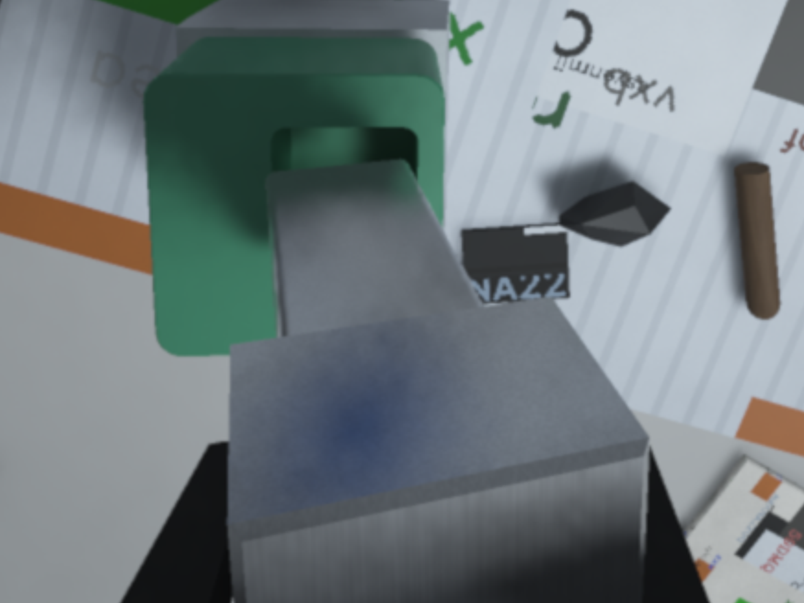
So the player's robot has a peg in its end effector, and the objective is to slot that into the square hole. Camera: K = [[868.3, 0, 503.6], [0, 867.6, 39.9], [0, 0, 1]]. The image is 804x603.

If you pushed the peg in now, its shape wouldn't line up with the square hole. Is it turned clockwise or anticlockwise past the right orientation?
It's turned anticlockwise past it.
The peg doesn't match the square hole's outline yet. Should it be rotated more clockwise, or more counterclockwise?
It should be rotated more clockwise.
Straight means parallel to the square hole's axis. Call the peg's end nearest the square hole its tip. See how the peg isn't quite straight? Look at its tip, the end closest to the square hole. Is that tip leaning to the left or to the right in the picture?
Left
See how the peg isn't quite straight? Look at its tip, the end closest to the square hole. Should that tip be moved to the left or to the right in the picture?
Right
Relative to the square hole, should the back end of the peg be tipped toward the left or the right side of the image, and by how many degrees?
Toward the left side, 10 degrees
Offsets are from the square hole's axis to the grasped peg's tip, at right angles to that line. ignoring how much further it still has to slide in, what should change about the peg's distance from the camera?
make it closer
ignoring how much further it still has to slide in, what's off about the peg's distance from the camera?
it's too far
